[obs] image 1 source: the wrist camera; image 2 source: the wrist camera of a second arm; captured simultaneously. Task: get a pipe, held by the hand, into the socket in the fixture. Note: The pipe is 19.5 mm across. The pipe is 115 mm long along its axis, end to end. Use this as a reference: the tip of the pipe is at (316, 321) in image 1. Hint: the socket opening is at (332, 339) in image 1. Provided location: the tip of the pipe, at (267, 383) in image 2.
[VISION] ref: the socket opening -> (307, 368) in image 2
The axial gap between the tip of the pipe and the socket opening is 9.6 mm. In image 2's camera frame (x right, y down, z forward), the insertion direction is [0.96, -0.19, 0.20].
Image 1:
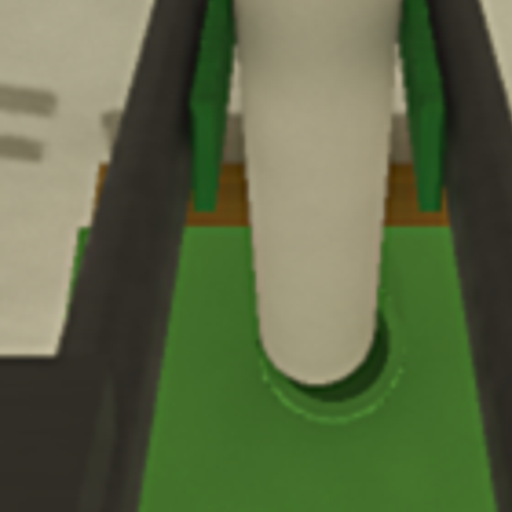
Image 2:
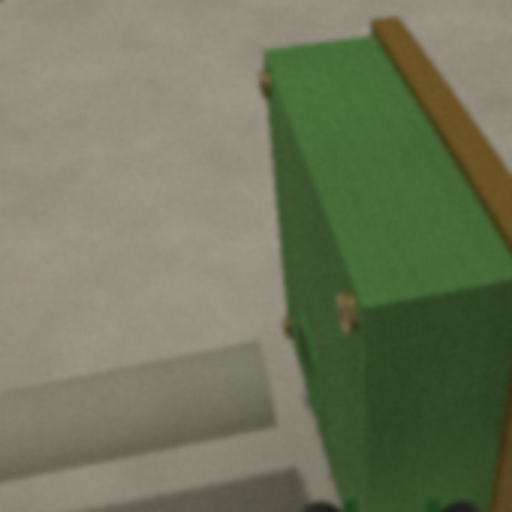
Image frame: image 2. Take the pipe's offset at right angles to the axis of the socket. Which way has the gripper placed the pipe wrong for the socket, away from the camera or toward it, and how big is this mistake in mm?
Toward the camera, 2.4 mm.
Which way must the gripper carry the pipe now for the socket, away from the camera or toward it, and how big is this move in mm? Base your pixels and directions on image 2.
Away from the camera, 2.4 mm.
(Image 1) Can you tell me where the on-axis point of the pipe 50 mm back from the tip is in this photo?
(317, 176)
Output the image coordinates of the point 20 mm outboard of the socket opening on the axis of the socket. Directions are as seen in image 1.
(333, 291)
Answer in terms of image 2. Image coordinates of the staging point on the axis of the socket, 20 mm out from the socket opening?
(219, 386)
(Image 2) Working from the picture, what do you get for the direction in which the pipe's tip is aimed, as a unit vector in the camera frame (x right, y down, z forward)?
[0.96, -0.19, 0.20]
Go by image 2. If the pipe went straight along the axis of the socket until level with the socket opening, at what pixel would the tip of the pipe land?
(309, 375)
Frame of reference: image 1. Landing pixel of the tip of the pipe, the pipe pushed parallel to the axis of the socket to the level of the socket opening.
(316, 343)
